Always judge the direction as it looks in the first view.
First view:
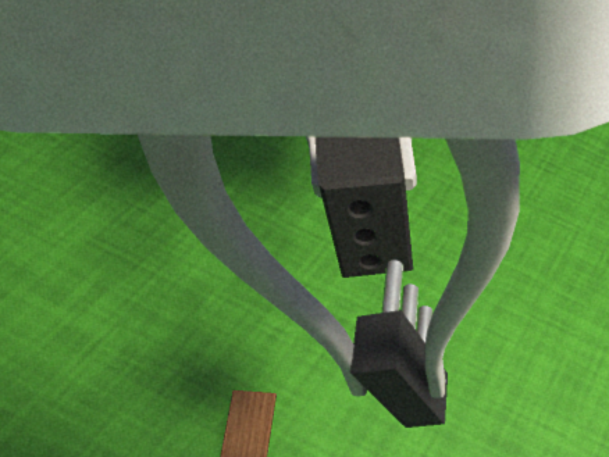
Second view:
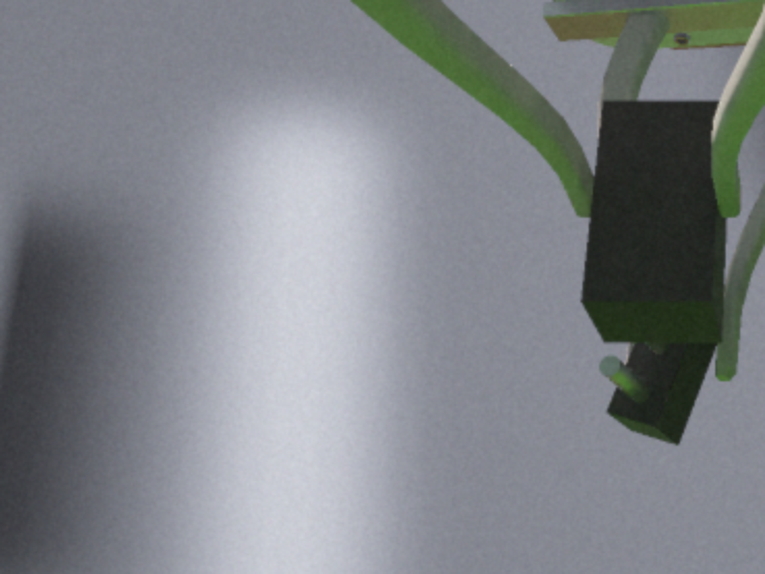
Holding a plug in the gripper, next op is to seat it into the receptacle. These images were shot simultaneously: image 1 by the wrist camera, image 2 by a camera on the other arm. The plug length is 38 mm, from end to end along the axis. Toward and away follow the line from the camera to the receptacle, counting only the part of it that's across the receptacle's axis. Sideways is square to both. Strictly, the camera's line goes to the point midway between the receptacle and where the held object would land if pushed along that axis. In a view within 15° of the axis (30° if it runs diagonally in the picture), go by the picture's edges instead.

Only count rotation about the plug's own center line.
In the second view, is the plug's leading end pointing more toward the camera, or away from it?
Toward

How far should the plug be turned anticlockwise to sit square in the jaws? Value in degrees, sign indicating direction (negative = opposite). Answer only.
-16

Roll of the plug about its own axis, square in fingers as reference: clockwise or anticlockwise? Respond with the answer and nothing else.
Anticlockwise
